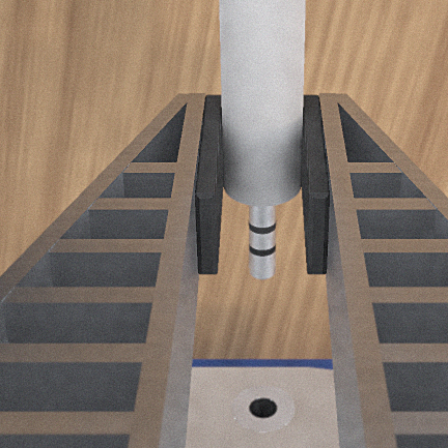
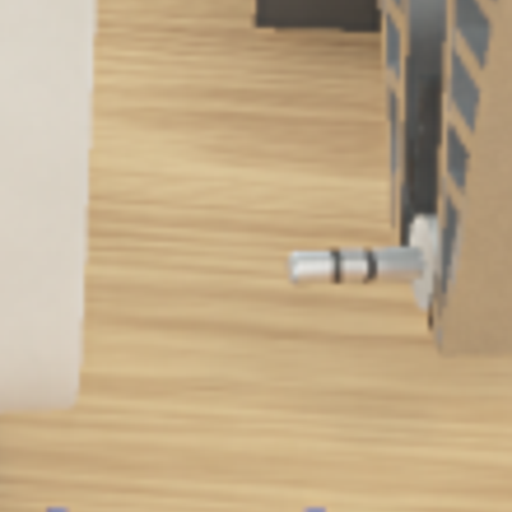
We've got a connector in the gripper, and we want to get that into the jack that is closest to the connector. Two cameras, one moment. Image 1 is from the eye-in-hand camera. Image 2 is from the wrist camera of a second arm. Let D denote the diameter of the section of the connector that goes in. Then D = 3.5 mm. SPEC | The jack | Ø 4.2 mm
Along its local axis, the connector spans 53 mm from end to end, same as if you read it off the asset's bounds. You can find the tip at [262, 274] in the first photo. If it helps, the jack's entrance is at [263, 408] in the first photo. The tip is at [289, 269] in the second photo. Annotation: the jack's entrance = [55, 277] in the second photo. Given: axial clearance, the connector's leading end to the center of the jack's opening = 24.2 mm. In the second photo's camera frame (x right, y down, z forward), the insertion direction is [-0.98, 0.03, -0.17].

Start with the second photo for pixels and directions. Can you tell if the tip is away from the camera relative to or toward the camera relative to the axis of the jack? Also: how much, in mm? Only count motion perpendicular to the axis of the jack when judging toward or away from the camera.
away, 0.2 mm

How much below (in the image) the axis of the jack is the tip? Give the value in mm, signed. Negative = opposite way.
0.1
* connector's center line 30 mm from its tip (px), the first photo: [262, 69]
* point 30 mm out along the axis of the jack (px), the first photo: [263, 238]
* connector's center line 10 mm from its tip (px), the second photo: [384, 264]
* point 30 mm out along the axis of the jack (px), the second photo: [345, 266]
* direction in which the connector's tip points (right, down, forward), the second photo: [-0.98, 0.03, -0.17]
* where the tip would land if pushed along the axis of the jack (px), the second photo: [55, 278]
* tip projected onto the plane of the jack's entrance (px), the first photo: [262, 407]
